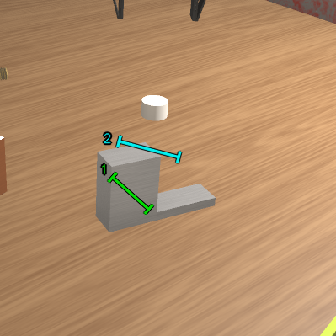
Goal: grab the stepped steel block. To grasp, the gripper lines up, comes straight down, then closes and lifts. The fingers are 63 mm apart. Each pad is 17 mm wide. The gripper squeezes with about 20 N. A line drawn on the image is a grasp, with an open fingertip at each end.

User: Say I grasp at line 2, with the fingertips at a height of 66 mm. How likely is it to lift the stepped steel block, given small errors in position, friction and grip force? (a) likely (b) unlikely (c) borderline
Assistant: b
